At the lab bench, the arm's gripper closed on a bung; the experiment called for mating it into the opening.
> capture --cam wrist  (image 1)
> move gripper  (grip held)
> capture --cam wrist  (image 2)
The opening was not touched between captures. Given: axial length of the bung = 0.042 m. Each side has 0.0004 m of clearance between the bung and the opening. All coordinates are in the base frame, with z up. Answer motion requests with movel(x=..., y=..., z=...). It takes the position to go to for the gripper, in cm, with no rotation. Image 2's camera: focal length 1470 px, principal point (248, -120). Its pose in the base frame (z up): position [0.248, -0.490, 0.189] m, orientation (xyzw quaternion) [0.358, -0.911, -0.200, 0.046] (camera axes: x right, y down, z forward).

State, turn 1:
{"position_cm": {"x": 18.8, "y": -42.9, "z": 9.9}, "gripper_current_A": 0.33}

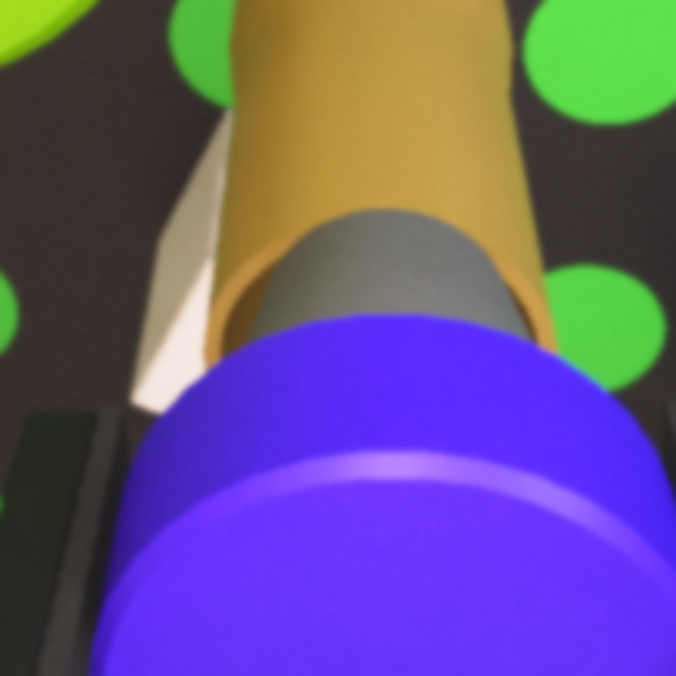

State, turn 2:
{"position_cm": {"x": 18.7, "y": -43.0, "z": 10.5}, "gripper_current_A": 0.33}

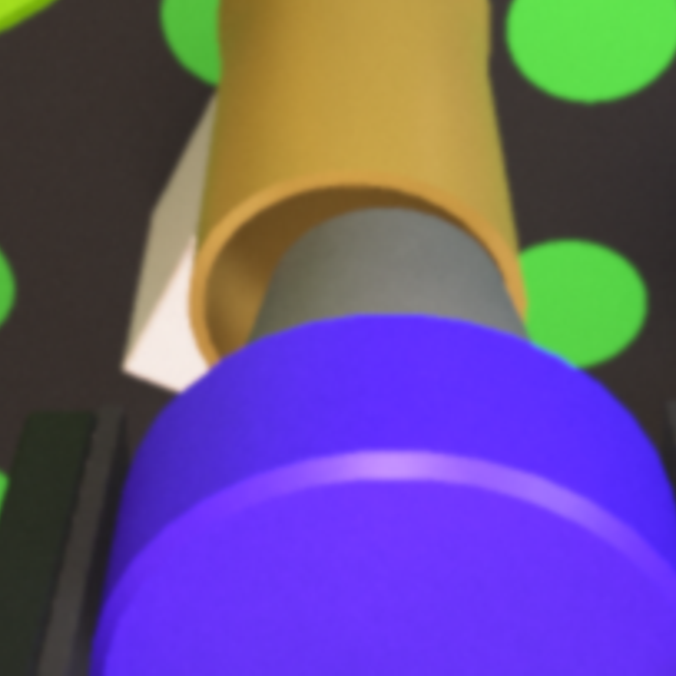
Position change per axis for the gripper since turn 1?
{"x": -0.1, "y": -0.1, "z": 0.6}
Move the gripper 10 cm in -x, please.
movel(x=8.7, y=-43.0, z=10.5)
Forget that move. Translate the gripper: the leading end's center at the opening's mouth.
movel(x=18.5, y=-42.4, z=9.7)
